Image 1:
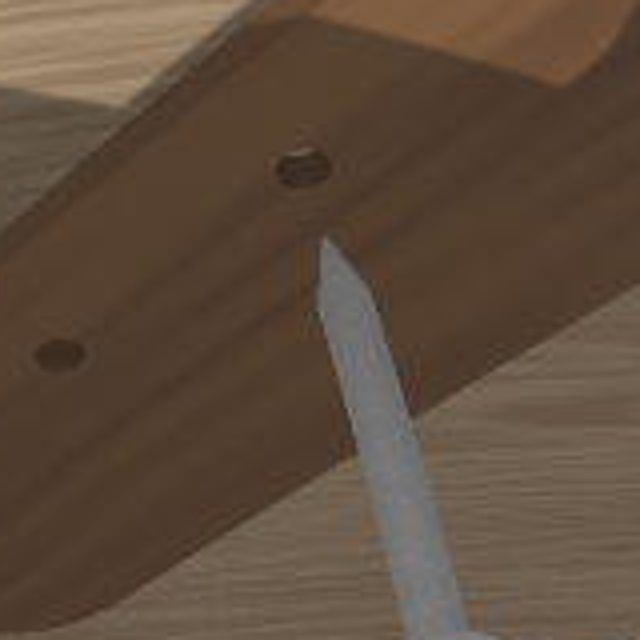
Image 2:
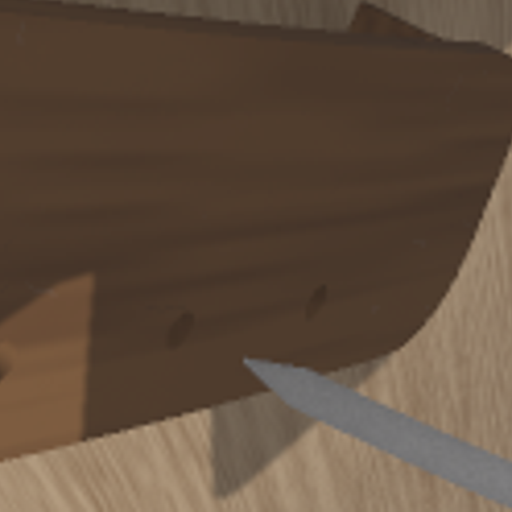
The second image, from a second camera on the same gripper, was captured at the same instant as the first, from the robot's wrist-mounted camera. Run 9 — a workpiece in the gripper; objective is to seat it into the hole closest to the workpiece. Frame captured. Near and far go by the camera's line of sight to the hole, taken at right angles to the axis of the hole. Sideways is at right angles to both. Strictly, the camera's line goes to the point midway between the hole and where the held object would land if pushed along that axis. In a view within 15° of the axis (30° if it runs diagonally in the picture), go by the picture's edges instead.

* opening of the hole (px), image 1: (304, 168)
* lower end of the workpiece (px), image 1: (325, 240)
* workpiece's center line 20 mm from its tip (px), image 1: (391, 460)
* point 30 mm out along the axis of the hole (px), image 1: (373, 485)
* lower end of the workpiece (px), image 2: (245, 360)
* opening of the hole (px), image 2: (180, 330)
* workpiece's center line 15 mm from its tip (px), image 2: (386, 429)
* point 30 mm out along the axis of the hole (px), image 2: (457, 487)
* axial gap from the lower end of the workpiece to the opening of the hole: 7.1 mm
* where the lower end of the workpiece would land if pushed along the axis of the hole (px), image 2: (183, 323)
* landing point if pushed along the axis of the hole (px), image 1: (310, 174)

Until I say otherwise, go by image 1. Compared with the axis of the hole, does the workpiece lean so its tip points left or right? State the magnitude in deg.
4° left

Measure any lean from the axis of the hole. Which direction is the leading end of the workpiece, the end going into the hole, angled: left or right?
left

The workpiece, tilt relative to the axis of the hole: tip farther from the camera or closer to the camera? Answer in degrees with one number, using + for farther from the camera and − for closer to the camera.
-3
